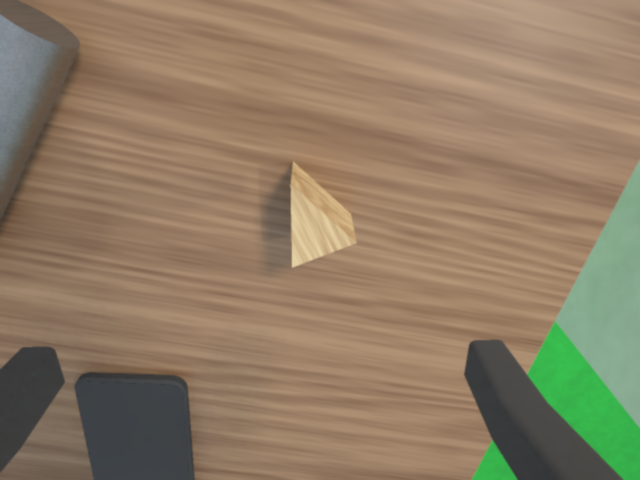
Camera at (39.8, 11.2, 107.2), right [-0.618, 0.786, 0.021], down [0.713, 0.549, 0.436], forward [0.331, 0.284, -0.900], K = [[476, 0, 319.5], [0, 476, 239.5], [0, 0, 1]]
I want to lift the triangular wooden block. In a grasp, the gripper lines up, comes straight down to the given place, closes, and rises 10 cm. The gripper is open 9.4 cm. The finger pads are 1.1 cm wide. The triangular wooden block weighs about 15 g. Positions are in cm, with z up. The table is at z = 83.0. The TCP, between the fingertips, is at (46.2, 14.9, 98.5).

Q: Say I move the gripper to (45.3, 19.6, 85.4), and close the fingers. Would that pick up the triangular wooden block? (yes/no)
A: yes
